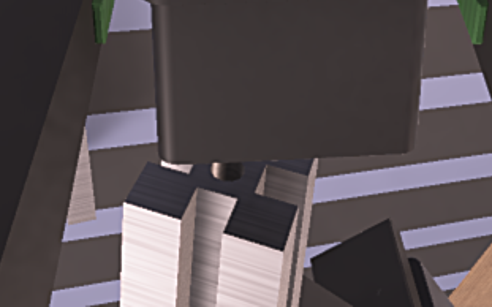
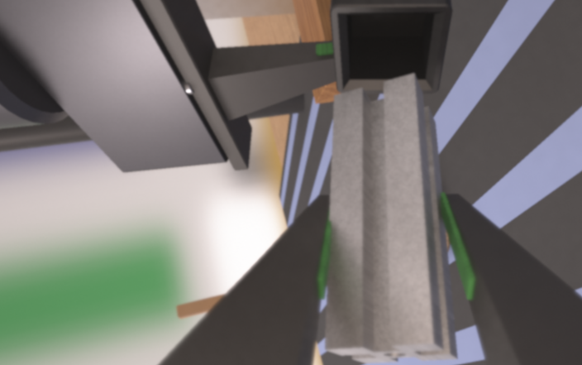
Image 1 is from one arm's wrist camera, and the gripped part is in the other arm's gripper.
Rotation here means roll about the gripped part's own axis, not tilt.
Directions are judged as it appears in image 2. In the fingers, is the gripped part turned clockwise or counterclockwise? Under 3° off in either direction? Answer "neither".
Counterclockwise
